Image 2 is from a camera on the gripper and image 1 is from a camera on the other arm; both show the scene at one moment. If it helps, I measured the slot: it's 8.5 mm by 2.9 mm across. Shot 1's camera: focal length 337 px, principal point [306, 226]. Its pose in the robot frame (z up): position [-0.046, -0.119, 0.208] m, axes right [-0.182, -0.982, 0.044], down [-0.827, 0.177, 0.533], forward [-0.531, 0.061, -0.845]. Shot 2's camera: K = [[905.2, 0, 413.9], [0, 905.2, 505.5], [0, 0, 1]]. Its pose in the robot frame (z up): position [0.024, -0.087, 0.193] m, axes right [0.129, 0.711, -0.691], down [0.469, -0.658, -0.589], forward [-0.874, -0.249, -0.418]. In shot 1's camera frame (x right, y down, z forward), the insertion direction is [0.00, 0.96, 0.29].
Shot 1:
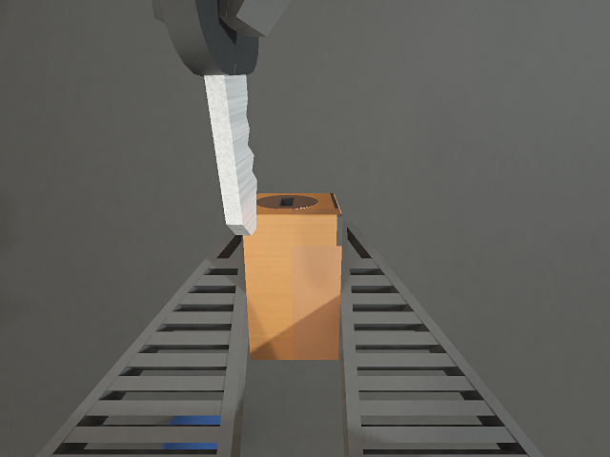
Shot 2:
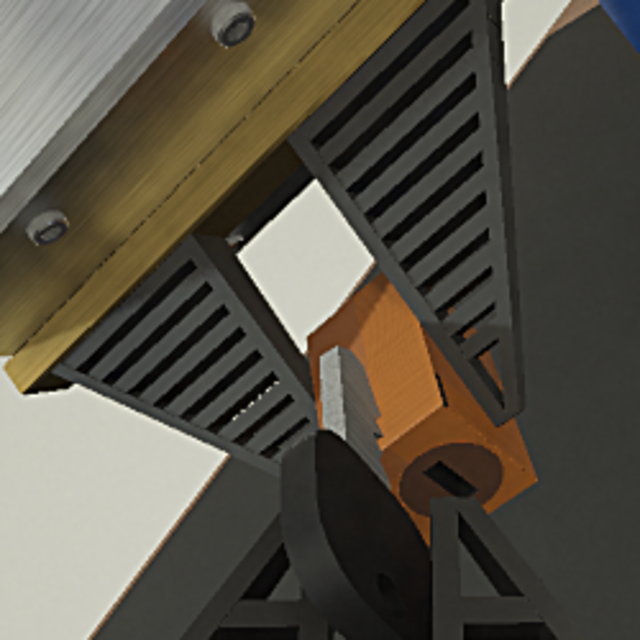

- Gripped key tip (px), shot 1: [246, 231]
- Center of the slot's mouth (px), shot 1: [286, 201]
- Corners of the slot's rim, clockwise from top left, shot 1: [281, 197], [293, 197], [292, 206], [278, 206]
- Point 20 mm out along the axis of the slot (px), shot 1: [284, 105]
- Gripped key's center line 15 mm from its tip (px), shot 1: [233, 128]
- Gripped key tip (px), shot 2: [348, 363]
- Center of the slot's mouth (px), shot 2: [451, 481]
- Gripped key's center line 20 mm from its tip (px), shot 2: [360, 473]
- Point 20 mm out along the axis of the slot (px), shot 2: [485, 603]
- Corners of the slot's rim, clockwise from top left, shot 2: [422, 472], [439, 459], [479, 490], [462, 502]
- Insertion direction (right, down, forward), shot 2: [-0.17, -0.72, 0.67]
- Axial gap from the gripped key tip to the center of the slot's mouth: 1.0 mm
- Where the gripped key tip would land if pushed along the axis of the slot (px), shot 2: [347, 357]
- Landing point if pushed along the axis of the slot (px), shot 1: [246, 238]
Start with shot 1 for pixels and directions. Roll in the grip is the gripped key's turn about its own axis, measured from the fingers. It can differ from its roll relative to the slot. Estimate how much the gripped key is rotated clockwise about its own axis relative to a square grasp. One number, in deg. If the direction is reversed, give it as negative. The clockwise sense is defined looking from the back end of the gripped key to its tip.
-31
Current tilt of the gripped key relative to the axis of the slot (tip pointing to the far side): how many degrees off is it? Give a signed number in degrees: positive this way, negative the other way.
7
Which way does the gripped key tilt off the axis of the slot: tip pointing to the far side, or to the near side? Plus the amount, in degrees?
7° to the far side
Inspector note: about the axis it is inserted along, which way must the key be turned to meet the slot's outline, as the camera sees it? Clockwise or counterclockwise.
counterclockwise
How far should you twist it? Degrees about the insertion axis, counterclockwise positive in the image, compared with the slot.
+9
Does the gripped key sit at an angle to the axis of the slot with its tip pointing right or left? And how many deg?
3° right
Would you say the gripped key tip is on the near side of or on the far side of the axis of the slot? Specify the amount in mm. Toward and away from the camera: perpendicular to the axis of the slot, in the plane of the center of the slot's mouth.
24.0 mm to the near side
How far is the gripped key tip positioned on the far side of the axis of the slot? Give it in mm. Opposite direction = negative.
-24.0
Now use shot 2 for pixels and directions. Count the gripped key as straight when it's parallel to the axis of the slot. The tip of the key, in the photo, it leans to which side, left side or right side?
right
